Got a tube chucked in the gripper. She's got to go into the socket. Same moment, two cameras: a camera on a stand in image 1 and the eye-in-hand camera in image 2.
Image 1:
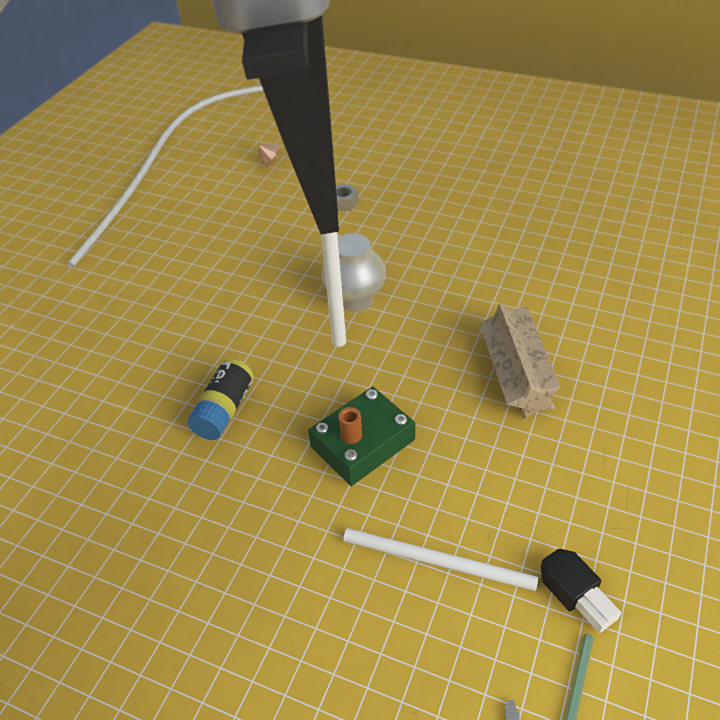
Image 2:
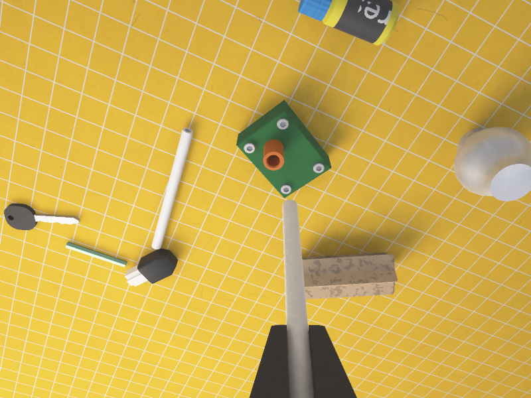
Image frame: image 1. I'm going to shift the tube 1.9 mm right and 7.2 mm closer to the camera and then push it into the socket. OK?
Yes. It's already straight, so go ahead.
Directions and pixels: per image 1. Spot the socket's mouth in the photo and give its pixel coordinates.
[349, 415]
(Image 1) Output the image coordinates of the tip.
[339, 341]
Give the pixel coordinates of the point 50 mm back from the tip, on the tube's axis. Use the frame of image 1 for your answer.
[331, 258]
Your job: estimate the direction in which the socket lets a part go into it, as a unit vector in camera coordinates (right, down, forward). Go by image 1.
[0.05, 0.68, 0.73]
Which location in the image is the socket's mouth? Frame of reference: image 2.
[273, 161]
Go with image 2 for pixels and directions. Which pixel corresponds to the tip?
[289, 205]
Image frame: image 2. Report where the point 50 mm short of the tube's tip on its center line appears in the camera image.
[294, 287]
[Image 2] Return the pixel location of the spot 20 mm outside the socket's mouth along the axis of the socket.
[273, 179]
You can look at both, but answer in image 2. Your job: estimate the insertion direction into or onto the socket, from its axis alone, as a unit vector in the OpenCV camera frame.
[0.02, -0.52, 0.85]
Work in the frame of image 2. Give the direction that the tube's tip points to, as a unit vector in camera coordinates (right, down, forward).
[0.02, -0.52, 0.85]
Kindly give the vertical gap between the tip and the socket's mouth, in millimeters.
46.8 mm
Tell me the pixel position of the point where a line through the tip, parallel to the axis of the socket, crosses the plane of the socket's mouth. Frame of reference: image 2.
[286, 157]
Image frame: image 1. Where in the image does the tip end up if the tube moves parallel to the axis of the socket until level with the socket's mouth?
[345, 405]
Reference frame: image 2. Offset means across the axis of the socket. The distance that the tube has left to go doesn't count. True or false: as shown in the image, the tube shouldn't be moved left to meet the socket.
False
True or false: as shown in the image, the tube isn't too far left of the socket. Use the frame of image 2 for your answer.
True
